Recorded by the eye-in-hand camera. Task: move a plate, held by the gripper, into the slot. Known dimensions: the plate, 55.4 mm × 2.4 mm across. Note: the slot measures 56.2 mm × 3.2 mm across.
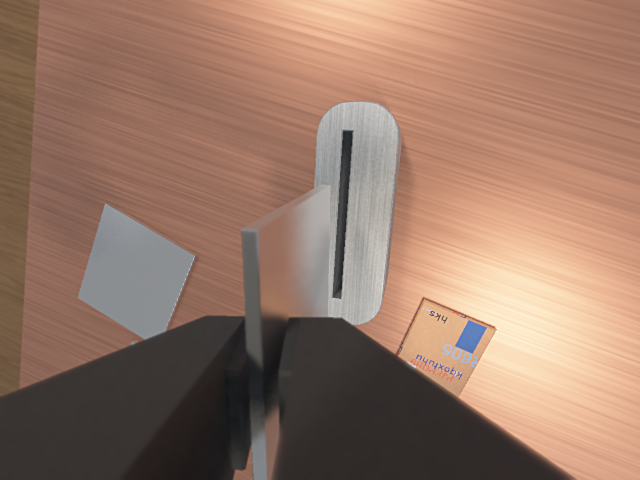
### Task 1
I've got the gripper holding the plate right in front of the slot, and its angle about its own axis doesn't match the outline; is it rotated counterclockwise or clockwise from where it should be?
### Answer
It's rotated 2° counterclockwise from where it should be.

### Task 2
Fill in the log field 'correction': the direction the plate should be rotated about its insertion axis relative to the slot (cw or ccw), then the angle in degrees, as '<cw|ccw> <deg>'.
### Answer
cw 2

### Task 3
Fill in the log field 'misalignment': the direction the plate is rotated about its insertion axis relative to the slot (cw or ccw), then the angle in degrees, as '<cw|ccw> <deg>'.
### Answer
ccw 2

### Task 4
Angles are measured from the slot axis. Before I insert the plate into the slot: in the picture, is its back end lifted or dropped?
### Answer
Dropped

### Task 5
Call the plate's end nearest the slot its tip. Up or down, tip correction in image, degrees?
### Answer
Down 2°

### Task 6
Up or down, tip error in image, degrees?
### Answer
Up 2°

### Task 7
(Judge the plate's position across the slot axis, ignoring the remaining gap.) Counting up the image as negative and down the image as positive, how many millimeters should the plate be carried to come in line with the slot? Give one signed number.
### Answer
-14 mm
